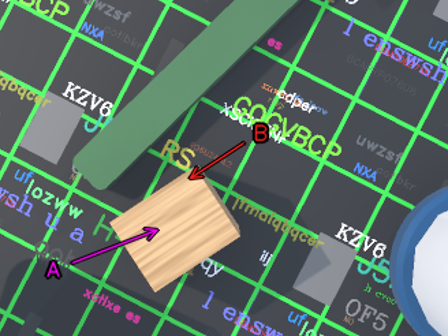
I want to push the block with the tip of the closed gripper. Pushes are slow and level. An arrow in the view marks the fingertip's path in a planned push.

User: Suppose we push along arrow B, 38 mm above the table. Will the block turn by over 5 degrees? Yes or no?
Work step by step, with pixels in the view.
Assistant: The push goes from (243, 143) to (190, 178).
In the view, it goes mostly left.
The center of mass is at (178, 224).
The push's line passes above the center of mass.
Pushing left, above the center of mass, turns it counterclockwise.
Answer: Yes
